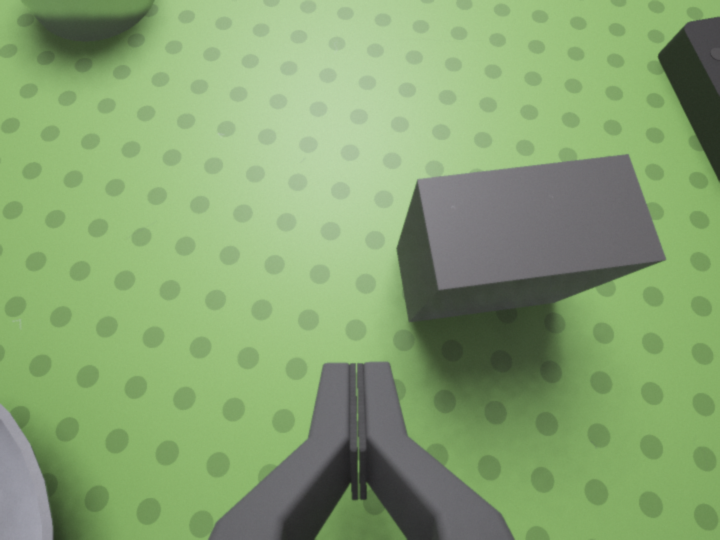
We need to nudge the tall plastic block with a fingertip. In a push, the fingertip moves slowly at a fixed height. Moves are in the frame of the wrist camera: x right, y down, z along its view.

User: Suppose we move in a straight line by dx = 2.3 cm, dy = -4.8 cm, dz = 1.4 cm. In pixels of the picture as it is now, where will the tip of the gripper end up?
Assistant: (424, 231)

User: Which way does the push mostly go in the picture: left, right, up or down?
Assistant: up

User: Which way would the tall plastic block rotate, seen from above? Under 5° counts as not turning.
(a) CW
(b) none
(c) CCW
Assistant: a
